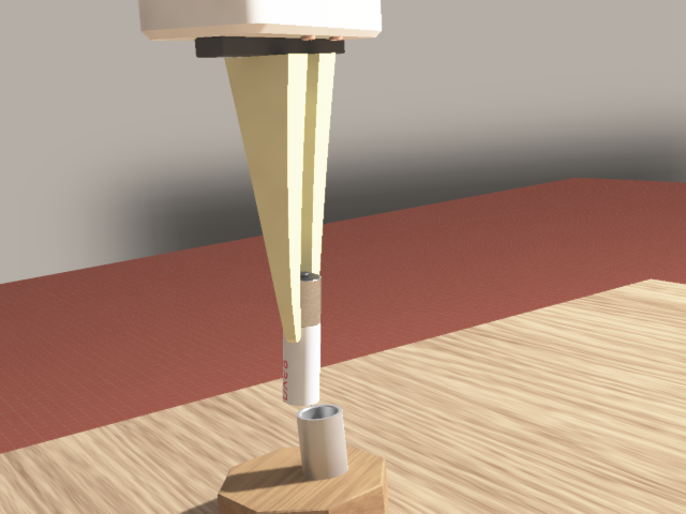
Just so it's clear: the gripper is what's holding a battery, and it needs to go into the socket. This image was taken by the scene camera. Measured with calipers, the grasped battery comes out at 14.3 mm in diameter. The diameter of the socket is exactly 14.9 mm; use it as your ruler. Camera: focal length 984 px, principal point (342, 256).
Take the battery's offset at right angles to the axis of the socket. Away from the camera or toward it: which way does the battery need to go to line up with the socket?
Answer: away
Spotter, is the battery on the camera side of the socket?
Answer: Yes
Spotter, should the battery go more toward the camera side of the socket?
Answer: No
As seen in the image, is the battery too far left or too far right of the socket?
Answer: Too far left
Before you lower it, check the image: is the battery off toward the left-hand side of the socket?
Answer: Yes
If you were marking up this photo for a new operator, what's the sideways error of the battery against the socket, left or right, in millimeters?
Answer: Left, 7 mm
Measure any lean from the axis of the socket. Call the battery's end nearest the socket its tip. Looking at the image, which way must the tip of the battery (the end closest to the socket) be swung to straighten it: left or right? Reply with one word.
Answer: right
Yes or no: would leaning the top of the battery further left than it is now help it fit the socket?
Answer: yes
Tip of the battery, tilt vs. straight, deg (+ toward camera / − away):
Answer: -3°
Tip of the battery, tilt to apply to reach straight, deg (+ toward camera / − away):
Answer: 3°
